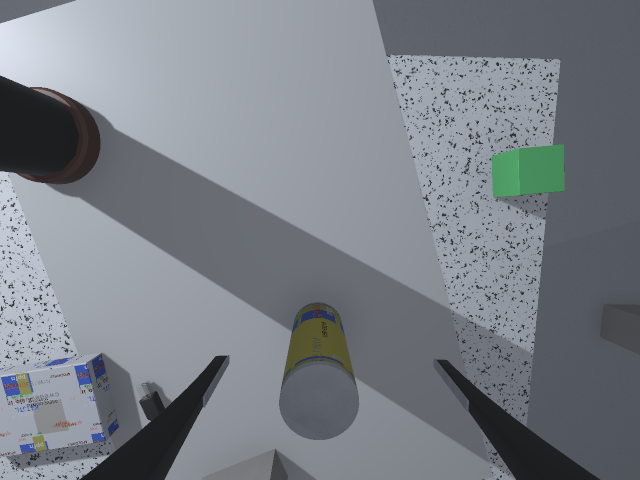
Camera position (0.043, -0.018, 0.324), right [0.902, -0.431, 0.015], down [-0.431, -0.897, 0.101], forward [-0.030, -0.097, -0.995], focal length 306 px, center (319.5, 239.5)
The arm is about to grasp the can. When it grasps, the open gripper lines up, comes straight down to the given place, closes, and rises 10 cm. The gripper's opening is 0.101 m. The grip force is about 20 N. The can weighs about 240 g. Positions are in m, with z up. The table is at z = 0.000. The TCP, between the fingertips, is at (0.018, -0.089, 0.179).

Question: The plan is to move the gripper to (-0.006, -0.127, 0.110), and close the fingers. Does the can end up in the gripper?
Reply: Yes

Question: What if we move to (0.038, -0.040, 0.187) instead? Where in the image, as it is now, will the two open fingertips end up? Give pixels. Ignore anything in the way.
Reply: (215, 255) and (438, 260)

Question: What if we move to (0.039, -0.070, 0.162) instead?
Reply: (256, 296) and (442, 299)
